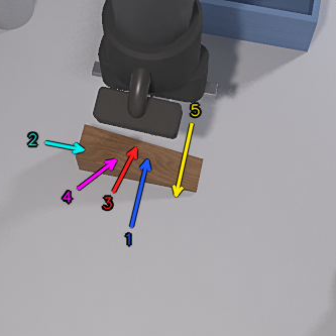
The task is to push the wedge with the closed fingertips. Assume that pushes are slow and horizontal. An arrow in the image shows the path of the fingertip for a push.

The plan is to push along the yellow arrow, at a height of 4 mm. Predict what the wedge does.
It slides, and turns clockwise by about 35° (seen from above).
